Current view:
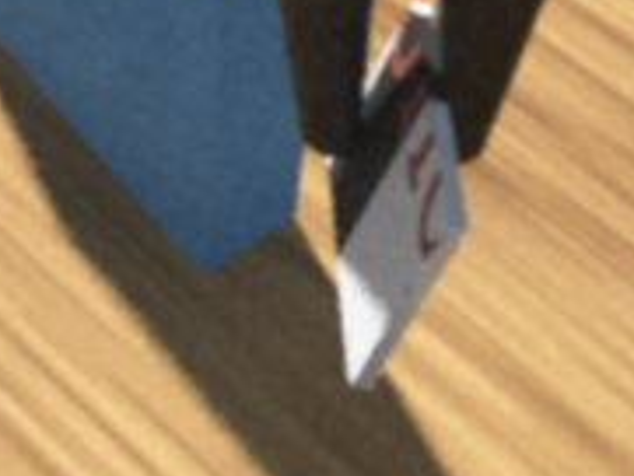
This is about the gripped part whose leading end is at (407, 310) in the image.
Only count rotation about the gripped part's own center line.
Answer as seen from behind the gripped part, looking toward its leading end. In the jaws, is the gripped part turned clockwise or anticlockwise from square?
anticlockwise

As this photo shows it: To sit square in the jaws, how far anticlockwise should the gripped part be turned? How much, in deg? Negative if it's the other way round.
+18
